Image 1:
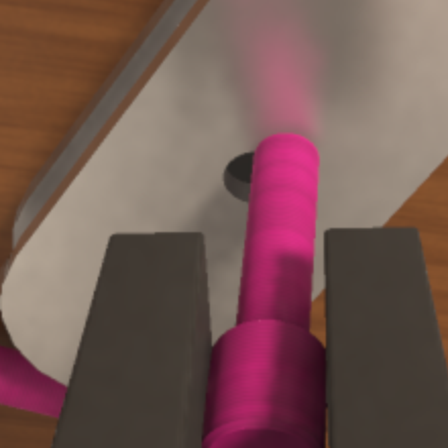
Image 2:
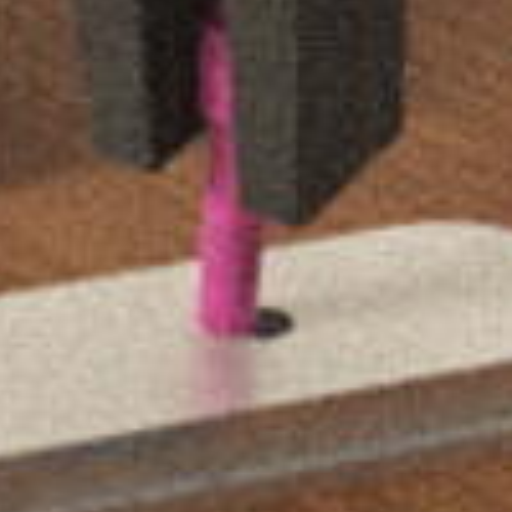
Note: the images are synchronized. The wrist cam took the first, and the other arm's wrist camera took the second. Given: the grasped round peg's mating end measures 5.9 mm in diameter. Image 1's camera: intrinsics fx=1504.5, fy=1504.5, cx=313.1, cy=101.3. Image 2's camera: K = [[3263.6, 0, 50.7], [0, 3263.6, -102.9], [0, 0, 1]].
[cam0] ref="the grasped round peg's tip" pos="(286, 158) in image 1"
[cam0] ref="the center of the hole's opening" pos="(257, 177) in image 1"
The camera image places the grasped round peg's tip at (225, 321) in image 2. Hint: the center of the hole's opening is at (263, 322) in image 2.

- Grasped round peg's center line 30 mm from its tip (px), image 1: (265, 417)
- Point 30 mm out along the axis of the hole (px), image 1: (256, 433)
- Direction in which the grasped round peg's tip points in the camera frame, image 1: [0.04, -0.62, 0.79]
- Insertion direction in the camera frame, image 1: [-0.03, -0.60, 0.80]
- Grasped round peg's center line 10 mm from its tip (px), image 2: (233, 234)
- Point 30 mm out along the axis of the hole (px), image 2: (268, 49)
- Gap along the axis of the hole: 0.4 mm
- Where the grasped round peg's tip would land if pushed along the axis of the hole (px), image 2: (225, 324)
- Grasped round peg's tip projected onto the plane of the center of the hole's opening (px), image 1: (286, 155)

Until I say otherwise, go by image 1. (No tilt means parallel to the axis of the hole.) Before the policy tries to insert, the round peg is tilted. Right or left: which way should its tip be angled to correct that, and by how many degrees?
Left, 4 degrees

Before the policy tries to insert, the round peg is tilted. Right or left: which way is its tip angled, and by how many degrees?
Right, 4 degrees

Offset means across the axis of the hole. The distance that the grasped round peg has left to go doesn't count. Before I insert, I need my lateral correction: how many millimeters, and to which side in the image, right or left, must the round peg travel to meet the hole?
2.7 mm, left

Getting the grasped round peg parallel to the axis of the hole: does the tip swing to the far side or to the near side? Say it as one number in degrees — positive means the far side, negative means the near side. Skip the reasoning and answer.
1

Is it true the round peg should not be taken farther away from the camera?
No
